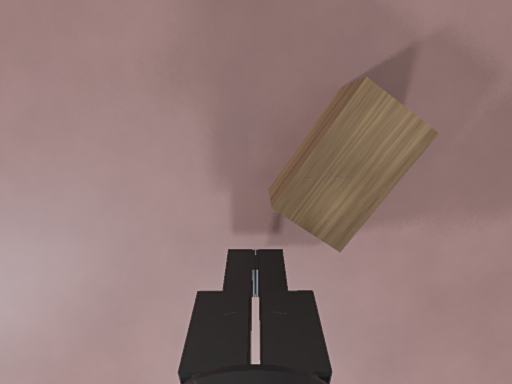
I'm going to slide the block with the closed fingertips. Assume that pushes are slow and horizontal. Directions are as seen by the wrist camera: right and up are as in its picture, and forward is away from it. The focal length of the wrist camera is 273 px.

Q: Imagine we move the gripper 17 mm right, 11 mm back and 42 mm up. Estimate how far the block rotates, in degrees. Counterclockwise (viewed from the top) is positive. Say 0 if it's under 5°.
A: -12

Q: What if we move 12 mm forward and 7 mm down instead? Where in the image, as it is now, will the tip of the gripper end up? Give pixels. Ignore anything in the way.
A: (255, 268)

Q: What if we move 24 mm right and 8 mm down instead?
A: (296, 276)
